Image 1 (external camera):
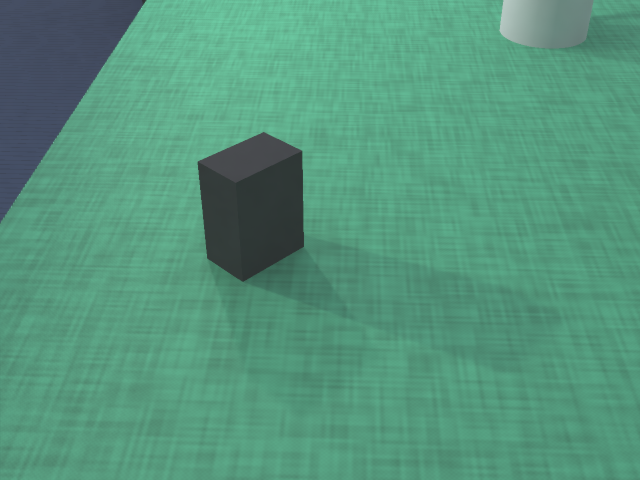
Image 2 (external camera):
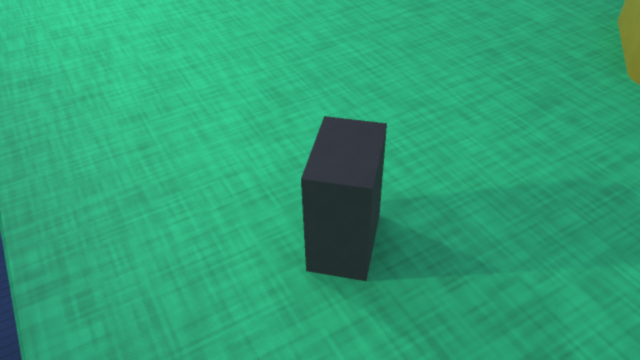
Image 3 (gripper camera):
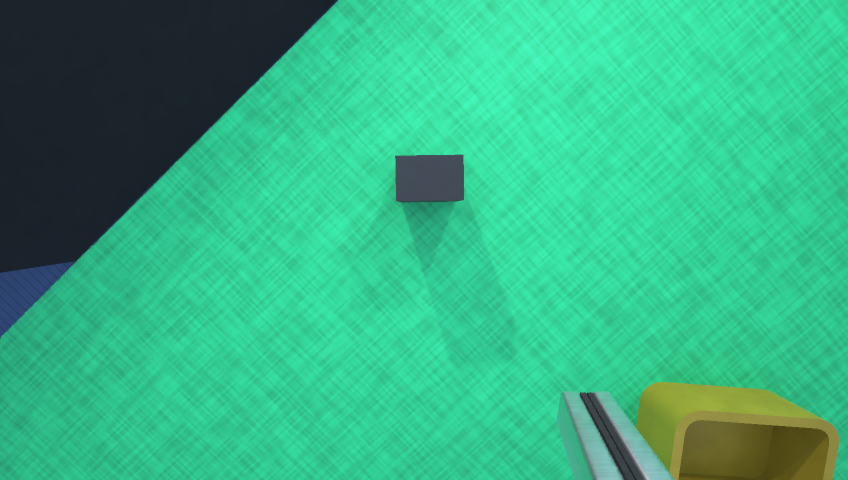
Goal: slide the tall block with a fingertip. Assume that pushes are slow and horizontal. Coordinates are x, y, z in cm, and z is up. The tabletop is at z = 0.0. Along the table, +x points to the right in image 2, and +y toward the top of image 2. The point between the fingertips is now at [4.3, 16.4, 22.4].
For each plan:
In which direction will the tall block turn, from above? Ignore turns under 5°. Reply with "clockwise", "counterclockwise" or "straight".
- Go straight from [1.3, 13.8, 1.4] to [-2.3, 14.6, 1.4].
straight
